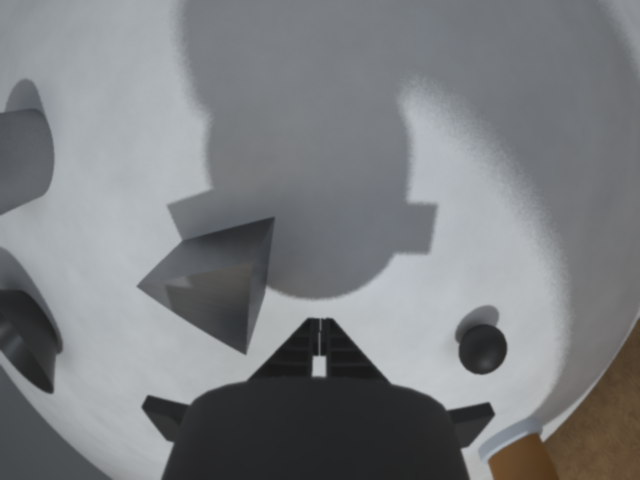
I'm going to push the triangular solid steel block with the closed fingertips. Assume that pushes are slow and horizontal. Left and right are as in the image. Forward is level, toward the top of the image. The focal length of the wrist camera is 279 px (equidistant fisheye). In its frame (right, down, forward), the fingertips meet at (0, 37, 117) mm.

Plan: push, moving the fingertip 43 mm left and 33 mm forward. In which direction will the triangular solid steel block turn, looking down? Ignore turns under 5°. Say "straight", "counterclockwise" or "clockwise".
counterclockwise

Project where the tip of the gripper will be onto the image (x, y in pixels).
(210, 255)

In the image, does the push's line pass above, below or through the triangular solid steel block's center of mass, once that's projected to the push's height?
Above it
